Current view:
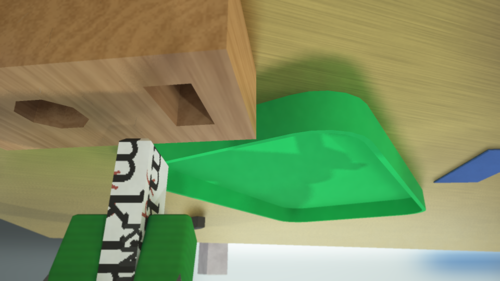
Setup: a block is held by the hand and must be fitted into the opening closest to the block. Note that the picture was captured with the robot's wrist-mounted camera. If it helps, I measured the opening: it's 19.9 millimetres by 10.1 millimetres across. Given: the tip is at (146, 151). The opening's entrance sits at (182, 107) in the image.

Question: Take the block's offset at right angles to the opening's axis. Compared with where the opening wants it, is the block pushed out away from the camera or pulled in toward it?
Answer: Pushed out

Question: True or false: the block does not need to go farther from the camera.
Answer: True

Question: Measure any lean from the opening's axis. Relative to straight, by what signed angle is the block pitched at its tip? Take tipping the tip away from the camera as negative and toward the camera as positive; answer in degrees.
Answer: -2°

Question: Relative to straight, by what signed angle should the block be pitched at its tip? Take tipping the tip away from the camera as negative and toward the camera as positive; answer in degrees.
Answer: +2°

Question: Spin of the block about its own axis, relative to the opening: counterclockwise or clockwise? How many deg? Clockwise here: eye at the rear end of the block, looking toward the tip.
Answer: clockwise, 8°

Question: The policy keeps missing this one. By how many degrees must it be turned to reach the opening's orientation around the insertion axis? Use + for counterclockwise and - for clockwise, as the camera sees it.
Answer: 8°

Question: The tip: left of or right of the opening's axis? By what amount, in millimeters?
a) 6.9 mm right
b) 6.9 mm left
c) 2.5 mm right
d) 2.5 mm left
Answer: b

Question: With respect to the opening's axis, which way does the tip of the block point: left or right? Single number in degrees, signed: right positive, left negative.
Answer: 0
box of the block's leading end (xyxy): [125, 138, 164, 161]

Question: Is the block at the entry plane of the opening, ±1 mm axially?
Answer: no
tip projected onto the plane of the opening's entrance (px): (151, 116)
